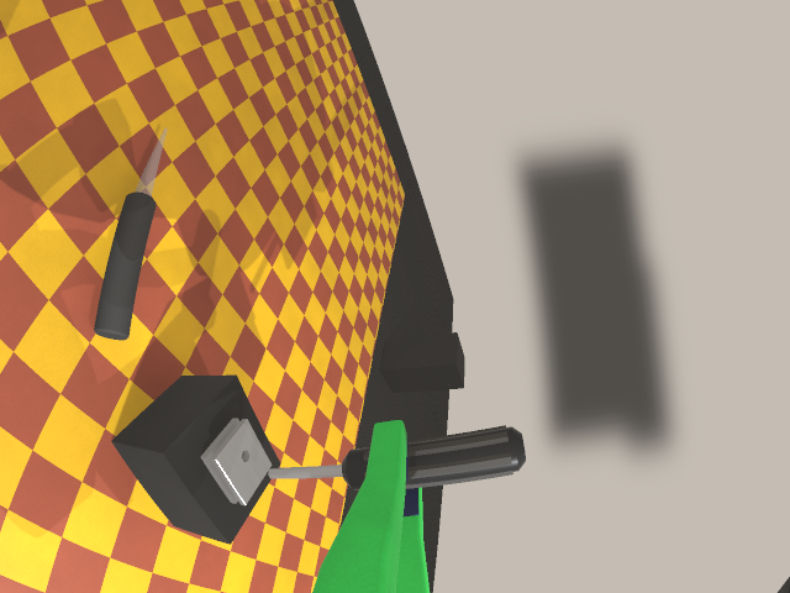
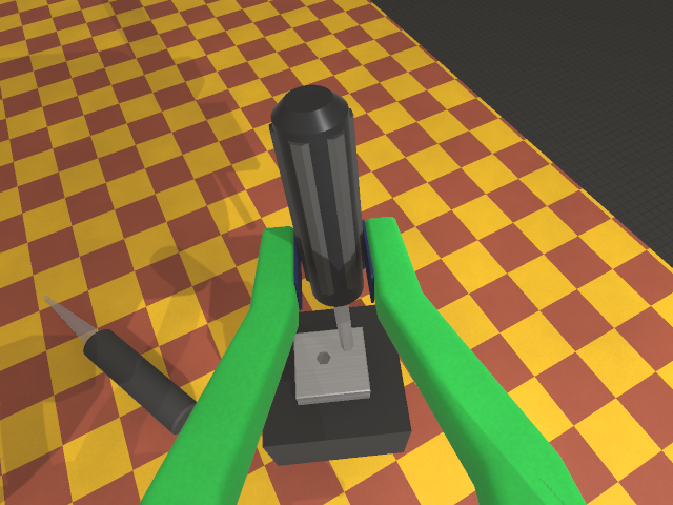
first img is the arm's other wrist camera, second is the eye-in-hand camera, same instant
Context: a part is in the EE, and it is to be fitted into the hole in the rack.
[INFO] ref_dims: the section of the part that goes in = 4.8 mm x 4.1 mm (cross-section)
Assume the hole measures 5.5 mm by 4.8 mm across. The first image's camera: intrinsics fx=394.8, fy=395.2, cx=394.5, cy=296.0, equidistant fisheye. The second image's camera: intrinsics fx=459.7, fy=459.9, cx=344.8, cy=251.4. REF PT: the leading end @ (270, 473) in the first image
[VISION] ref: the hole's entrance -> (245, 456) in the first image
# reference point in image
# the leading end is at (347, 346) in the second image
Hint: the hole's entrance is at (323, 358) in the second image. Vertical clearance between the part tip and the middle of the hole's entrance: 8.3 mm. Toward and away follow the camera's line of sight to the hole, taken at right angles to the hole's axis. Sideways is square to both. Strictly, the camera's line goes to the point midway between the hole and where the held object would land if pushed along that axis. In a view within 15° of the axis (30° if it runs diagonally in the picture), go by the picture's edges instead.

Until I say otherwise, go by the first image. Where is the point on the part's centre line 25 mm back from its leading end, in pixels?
(324, 471)

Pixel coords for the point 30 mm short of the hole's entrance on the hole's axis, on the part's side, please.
(306, 462)

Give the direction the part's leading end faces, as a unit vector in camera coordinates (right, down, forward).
[-0.95, 0.21, 0.21]

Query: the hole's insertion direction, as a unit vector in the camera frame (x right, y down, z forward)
[-0.95, 0.12, 0.30]

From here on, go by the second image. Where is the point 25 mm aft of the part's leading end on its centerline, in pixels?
(341, 308)

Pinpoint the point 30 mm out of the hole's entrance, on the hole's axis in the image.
(317, 323)

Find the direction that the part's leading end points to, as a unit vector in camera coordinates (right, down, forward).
[0.08, 0.65, 0.76]

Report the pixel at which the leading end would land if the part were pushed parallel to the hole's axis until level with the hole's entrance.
(348, 355)

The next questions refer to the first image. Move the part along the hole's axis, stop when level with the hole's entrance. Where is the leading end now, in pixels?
(255, 471)

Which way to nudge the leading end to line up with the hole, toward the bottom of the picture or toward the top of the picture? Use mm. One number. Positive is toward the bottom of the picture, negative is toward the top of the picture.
-6

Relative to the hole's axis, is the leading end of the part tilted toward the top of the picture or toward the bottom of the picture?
Down

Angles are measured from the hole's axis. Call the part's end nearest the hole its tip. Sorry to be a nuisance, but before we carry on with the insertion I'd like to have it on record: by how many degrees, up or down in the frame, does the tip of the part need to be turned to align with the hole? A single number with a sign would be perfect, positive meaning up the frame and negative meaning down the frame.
+6.6°

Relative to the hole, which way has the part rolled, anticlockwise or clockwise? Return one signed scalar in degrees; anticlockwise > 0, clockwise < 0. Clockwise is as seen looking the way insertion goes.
0.0

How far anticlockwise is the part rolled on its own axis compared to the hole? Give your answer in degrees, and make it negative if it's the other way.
0.0

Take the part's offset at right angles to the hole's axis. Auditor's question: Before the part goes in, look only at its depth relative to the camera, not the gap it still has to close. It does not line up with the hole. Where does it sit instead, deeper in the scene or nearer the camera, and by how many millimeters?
Deeper in the scene, 7 mm

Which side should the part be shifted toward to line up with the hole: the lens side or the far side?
the lens side

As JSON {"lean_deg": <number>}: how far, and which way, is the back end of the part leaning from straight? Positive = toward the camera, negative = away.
{"lean_deg": -2.5}

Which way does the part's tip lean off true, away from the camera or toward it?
Toward

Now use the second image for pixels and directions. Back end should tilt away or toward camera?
toward
